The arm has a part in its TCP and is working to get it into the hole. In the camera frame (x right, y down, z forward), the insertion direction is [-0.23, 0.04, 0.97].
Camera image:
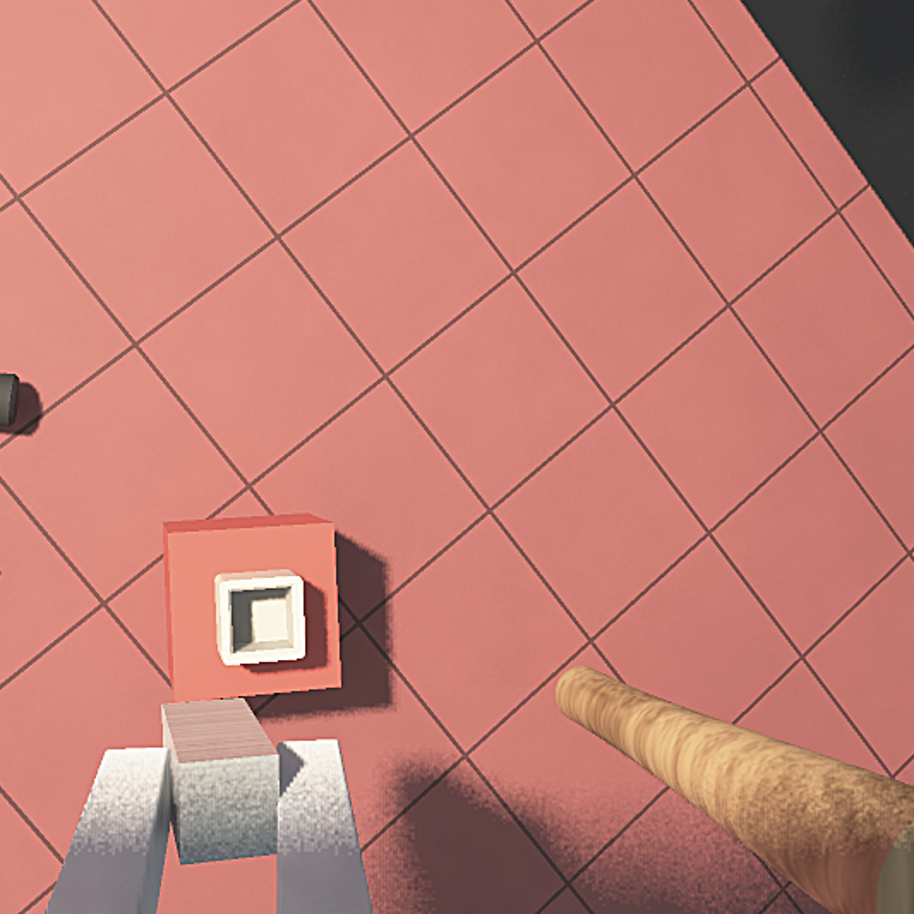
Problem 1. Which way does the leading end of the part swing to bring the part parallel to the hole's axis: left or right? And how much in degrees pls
right, 2 deg

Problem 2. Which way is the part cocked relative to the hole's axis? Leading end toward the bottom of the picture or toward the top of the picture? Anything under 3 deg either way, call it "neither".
neither

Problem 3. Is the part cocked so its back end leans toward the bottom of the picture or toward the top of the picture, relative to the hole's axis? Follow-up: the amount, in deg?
0 deg
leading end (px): [203, 741]

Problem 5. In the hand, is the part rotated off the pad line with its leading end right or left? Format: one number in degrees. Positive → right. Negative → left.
-9

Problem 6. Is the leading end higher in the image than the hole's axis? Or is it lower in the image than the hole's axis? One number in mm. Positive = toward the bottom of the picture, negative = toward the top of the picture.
10

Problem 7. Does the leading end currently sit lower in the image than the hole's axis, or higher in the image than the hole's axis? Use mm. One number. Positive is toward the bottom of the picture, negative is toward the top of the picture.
10
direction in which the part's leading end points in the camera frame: [-0.25, 0.05, 0.97]
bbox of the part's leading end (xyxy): [162, 697, 244, 786]

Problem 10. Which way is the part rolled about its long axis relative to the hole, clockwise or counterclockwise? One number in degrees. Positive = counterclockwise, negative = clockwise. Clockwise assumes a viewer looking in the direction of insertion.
-2
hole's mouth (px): [262, 620]
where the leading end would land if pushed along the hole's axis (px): [185, 670]
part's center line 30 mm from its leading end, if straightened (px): [218, 797]
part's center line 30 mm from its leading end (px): [224, 795]

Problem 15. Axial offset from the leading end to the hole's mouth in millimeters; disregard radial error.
Can't tell exactly when looking along the axis: probably 49 to 75 mm. A side view would help.
